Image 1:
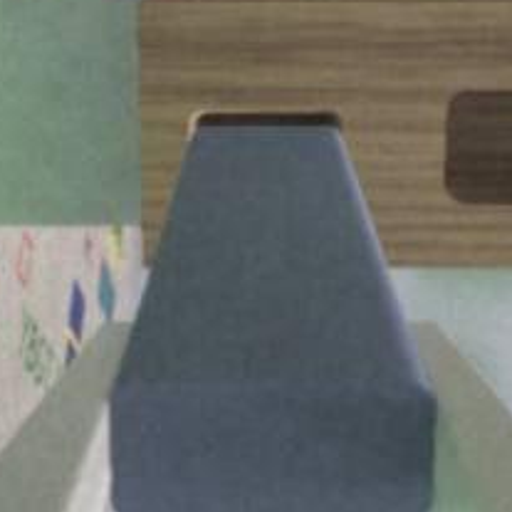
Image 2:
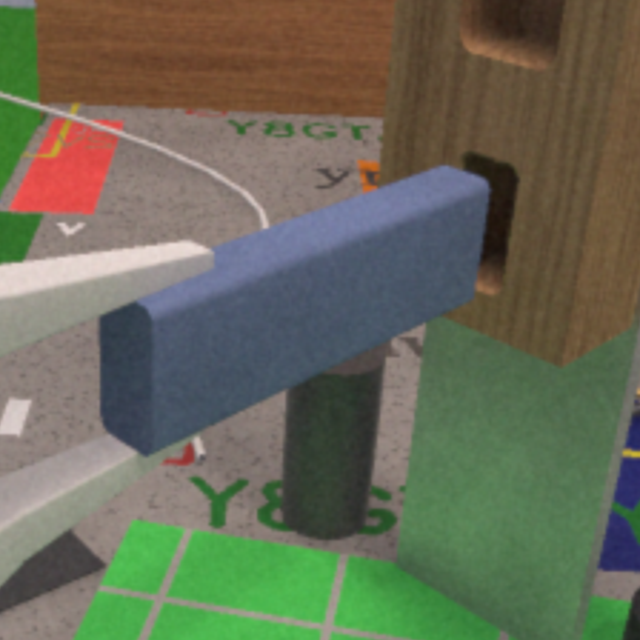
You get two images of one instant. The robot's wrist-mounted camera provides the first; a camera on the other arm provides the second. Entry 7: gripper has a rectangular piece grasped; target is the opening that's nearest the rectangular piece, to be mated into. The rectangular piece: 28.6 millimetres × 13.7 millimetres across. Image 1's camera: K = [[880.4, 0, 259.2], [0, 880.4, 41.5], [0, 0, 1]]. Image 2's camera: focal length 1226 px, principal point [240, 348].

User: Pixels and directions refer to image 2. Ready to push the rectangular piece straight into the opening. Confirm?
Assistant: Yes. It's lined up and straight, so slide it straight in.
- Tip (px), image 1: [266, 161]
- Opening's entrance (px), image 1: [265, 148]
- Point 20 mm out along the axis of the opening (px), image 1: [266, 177]
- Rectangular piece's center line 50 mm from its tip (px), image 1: [268, 266]
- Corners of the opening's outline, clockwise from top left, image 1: [193, 113], [338, 113], [337, 181], [194, 181]
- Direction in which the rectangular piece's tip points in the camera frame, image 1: [0.00, -0.15, 0.99]
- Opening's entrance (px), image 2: [480, 223]
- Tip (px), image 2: [455, 234]
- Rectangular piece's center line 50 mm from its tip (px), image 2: [294, 301]
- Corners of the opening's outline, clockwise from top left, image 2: [462, 152], [517, 170], [498, 294], [446, 273]
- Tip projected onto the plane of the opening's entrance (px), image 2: [481, 224]
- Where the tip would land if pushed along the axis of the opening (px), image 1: [265, 148]
